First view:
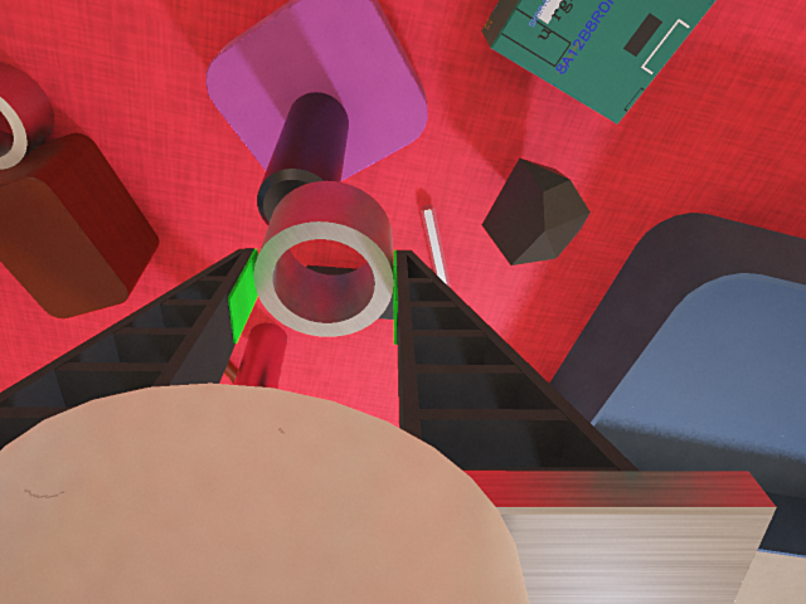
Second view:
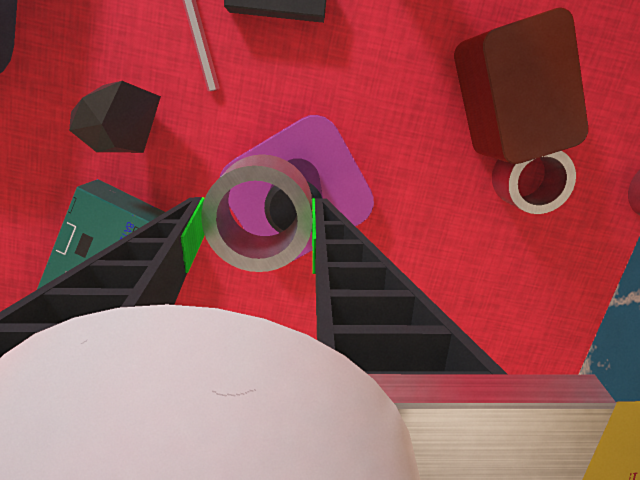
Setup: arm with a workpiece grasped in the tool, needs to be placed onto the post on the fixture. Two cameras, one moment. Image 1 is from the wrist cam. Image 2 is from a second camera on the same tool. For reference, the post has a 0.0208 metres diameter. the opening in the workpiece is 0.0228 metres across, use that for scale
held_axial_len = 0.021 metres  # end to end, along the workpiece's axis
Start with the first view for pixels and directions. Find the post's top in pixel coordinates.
(295, 209)
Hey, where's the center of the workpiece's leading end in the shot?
(331, 237)
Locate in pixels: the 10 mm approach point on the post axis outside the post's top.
(290, 229)
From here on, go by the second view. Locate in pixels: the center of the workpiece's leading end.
(264, 202)
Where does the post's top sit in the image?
(294, 209)
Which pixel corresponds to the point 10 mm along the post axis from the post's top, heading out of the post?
(293, 216)
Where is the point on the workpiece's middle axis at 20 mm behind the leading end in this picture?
(257, 220)
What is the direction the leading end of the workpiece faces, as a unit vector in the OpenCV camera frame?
[-0.01, -0.32, 0.95]
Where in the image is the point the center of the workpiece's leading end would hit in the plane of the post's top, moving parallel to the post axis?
(266, 198)
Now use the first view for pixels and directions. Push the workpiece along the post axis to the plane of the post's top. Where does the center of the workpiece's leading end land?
(333, 222)
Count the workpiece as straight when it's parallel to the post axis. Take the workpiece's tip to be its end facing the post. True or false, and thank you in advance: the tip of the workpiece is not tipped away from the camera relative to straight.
False
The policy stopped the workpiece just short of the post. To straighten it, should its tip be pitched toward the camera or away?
Its tip should be pitched toward the camera.
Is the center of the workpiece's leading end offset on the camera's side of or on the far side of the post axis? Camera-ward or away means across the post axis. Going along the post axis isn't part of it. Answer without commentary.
Far side
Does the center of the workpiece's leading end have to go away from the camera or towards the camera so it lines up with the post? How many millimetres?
Towards, 1 mm
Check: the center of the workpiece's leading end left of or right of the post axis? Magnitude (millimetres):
Right, 10 mm
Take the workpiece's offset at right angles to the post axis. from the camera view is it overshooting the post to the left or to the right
to the right
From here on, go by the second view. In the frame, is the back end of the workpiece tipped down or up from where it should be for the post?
down
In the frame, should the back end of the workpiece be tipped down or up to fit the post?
up
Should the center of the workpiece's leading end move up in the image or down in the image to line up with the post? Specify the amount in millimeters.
Down, 4 mm
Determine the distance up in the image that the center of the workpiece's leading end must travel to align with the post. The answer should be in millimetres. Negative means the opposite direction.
-4
